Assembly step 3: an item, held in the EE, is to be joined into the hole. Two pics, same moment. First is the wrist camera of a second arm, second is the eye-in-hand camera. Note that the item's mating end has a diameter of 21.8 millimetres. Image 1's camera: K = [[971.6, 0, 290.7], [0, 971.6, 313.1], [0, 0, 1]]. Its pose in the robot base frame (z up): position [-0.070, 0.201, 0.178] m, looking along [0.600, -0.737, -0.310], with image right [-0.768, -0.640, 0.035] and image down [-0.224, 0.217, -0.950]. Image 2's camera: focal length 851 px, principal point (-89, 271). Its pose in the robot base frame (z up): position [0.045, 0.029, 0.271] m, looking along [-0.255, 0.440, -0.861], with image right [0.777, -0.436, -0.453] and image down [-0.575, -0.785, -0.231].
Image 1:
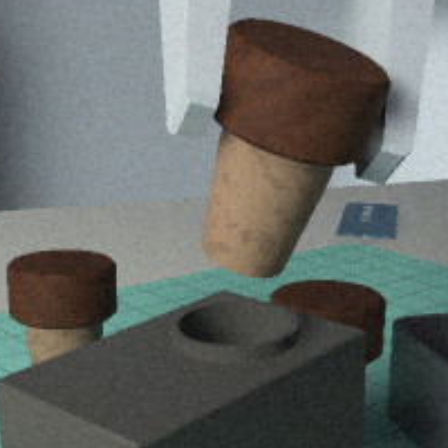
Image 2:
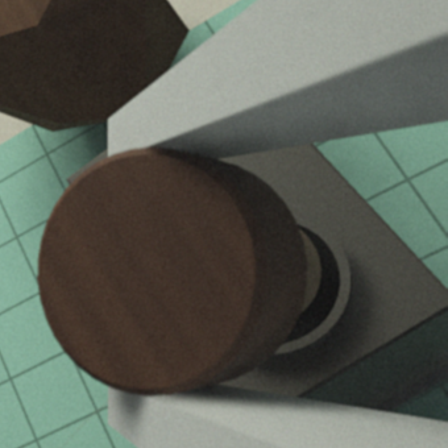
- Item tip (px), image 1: (242, 255)
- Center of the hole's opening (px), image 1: (234, 322)
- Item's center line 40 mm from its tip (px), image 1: (308, 61)
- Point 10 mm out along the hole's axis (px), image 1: (233, 274)
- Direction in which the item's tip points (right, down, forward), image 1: [-0.31, 0.83, 0.47]
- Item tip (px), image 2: (264, 271)
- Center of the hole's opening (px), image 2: (267, 281)
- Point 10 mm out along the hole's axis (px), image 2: (258, 264)
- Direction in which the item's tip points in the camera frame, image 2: [0.67, 0.00, 0.74]
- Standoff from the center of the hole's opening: 13.3 mm
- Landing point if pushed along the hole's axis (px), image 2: (275, 294)
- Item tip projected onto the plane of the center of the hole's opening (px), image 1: (245, 318)
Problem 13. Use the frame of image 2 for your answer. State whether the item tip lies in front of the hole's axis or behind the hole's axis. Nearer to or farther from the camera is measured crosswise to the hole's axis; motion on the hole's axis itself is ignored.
In front
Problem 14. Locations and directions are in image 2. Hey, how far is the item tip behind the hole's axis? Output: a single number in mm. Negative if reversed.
-2.7
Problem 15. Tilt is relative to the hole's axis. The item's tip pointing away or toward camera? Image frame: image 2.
away
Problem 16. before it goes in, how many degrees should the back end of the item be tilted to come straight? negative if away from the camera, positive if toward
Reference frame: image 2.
-10.1°
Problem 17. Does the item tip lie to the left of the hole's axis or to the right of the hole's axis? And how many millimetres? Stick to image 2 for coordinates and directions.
Right, 0.2 mm
